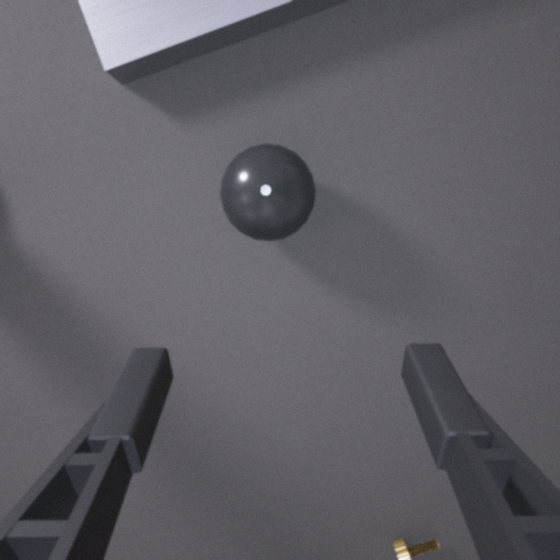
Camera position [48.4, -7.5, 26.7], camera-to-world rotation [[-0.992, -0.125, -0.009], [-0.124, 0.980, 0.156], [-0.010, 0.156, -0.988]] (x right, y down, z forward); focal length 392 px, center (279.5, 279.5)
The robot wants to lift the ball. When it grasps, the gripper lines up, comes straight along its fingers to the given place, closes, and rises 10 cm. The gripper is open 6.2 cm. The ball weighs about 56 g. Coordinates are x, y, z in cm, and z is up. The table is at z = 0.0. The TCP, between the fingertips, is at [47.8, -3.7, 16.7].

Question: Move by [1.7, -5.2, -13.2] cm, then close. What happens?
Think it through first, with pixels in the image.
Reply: Open fingertips: [214, 190] and [321, 188]
Their height above the table: 3.5 cm
Way in: clear.
The fingers overlap it by 2.3 cm from their tips.
Width at the pads: 5.4 cm
Once gripped, the pads press on it about 10° from head-on.
Weight: about 56 g
Center of mass: [267, 193]
The pads can hold that.
Answer: It's held firmly, and lifts cleanly.

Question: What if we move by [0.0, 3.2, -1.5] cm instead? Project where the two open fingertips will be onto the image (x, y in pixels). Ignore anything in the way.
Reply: [176, 439] and [371, 437]

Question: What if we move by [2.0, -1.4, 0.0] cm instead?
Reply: [100, 305] and [336, 301]

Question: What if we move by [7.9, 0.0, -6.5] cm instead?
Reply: [31, 285] and [174, 283]

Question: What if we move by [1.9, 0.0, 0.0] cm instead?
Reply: [101, 354] and [332, 351]

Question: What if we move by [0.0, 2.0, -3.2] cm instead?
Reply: [191, 384] and [366, 382]

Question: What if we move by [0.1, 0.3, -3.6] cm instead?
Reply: [197, 333] and [369, 330]

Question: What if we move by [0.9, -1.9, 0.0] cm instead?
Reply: [143, 291] and [381, 287]
